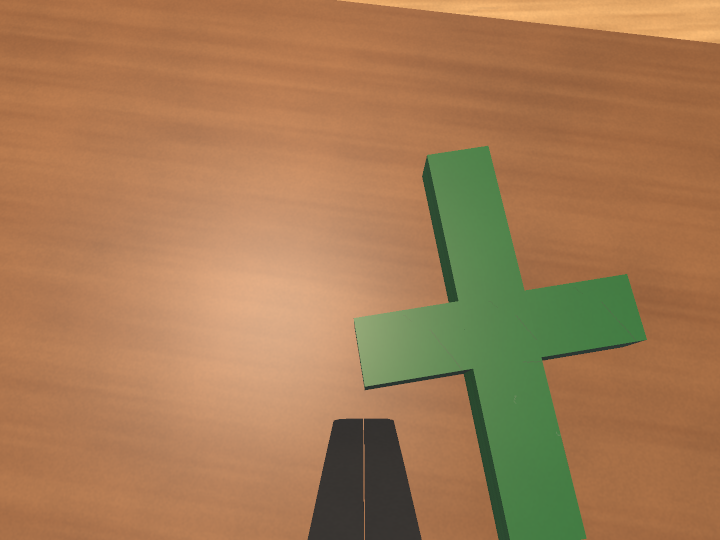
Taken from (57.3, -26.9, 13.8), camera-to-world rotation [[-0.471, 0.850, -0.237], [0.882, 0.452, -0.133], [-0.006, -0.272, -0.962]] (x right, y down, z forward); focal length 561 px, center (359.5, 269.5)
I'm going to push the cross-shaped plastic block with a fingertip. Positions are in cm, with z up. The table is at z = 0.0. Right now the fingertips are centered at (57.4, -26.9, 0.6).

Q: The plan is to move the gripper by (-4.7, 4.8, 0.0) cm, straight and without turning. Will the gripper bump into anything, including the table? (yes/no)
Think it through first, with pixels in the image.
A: Path of the gripper's tip: (363, 429) to (639, 346)
Height above the table: 0.6 cm to 0.6 cm
After 1.9 cm, a finger hits the cross-shaped plastic block at (476, 394).
Answer: yes
